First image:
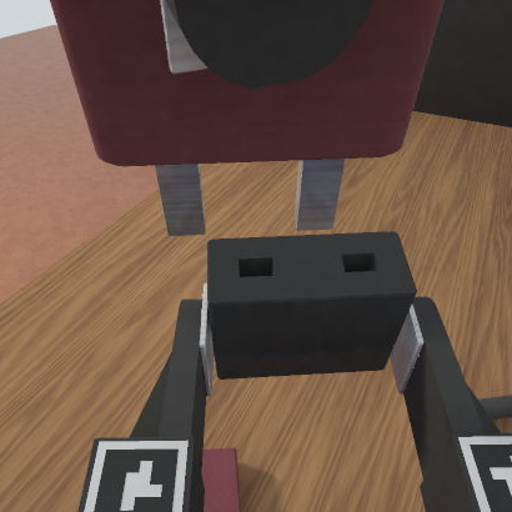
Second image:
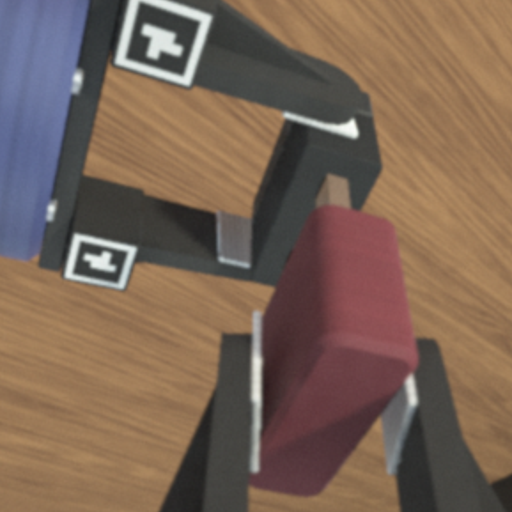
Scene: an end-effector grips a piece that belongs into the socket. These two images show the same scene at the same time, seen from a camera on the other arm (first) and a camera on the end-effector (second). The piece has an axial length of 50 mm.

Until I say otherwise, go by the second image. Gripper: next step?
Shift the piece 14 mm away from the camera. Then guide it straight in.
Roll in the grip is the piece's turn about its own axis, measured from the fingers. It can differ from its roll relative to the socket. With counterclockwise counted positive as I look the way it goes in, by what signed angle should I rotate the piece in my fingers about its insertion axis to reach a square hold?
16°
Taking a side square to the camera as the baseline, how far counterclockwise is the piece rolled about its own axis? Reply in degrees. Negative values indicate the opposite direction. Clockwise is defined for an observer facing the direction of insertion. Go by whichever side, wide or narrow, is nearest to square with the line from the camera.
-23
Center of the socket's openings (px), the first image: (308, 264)
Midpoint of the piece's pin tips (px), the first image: (250, 226)
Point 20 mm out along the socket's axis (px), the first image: (318, 190)
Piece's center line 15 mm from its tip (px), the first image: (250, 155)
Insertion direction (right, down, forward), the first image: [-0.01, 0.60, 0.80]
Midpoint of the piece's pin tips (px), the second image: (311, 230)
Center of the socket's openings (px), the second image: (311, 228)
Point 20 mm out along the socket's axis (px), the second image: (314, 287)
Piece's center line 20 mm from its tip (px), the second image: (314, 298)
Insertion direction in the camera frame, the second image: [0.01, -0.73, 0.68]
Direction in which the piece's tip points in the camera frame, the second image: [0.01, -0.73, 0.68]
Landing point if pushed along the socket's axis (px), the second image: (308, 181)
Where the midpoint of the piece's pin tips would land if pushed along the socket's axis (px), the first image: (251, 287)
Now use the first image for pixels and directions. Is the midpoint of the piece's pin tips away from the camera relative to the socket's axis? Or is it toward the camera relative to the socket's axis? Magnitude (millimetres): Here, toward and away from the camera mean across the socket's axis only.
Toward, 7 mm
